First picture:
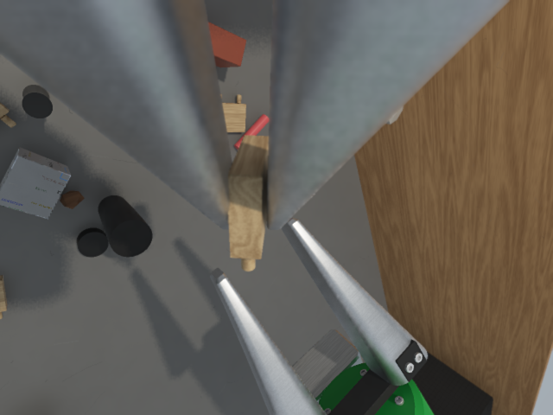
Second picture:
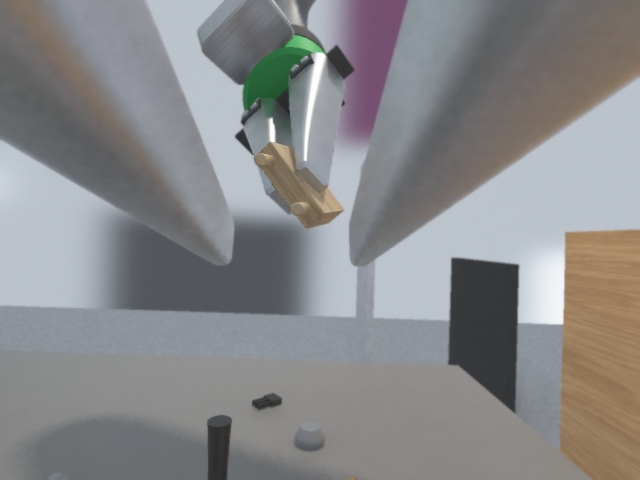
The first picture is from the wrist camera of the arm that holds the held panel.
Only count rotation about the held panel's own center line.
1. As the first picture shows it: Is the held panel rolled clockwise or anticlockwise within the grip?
clockwise
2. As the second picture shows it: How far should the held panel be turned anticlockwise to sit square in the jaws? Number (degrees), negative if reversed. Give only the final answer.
-4
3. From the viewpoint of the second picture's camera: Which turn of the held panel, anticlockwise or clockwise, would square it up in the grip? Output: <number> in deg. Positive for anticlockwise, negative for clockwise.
-4
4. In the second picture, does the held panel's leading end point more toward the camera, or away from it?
toward
